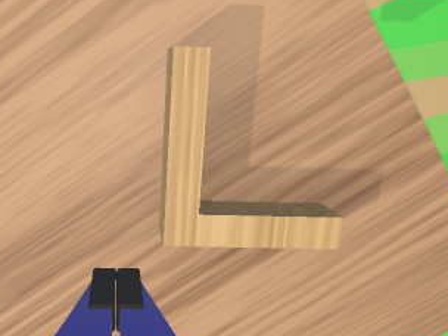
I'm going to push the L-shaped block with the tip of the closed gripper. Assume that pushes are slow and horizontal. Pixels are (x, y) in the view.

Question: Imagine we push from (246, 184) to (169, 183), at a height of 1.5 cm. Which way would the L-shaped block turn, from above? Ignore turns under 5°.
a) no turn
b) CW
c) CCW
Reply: a
